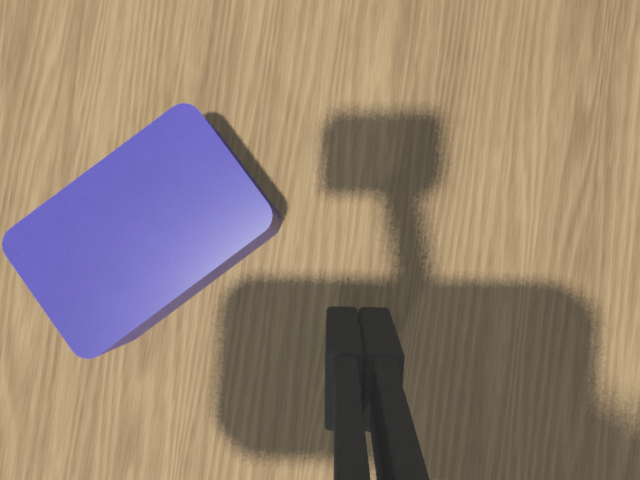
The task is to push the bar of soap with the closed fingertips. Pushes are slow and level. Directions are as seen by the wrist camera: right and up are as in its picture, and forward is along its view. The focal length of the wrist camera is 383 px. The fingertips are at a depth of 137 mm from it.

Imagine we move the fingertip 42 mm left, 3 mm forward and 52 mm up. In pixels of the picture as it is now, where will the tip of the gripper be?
[240, 196]

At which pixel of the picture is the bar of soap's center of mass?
[152, 231]

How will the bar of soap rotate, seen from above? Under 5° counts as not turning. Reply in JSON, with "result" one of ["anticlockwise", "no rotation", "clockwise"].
{"result": "anticlockwise"}
